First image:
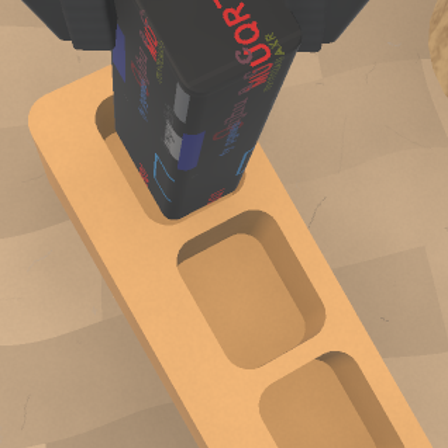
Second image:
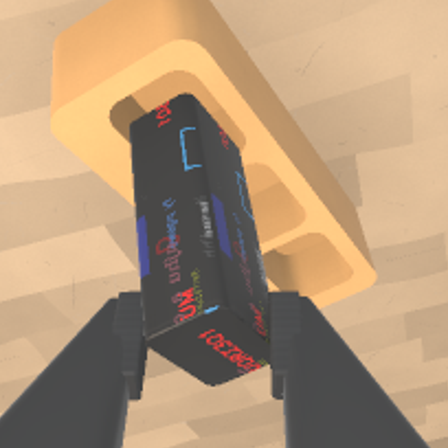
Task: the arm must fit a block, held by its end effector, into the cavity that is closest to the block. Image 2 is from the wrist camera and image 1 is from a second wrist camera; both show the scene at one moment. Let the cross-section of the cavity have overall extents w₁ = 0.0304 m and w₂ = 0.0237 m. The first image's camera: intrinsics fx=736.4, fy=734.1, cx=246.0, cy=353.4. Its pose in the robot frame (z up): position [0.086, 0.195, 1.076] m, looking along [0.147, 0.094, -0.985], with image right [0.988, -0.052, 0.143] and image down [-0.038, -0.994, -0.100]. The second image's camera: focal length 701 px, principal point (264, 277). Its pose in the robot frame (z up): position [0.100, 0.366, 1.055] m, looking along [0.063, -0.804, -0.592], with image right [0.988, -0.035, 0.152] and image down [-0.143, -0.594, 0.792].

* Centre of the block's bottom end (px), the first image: (177, 154)
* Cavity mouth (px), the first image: (171, 146)
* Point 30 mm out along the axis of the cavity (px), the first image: (178, 79)
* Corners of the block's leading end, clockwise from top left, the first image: (110, 121), (185, 85), (243, 186), (168, 225)
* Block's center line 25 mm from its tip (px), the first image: (186, 102)
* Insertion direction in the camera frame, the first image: [-0.14, 0.10, 0.98]
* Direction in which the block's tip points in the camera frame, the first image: [-0.15, 0.10, 0.98]
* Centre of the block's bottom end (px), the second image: (186, 140)
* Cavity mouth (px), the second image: (180, 130)
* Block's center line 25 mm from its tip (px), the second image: (197, 217)
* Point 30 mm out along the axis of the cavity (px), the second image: (191, 224)
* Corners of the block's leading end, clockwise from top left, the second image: (124, 125), (188, 87), (243, 153), (184, 185)
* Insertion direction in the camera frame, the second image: [-0.15, -0.79, 0.59]
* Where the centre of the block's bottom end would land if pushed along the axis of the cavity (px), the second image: (185, 137)
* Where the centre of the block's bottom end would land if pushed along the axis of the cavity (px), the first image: (176, 156)
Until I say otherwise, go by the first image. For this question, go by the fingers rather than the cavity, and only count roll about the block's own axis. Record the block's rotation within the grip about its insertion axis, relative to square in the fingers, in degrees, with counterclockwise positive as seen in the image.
+30°
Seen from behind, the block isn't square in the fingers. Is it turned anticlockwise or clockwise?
anticlockwise
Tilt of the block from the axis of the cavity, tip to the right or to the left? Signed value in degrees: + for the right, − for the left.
-1
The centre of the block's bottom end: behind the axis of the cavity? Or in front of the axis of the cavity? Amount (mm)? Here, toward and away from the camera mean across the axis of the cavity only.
2.0 mm in front
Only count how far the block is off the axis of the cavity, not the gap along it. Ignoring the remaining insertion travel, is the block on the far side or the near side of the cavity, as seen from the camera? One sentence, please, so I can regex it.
It is on the near side.
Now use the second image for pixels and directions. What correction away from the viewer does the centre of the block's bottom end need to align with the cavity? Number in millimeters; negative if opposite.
-2.2
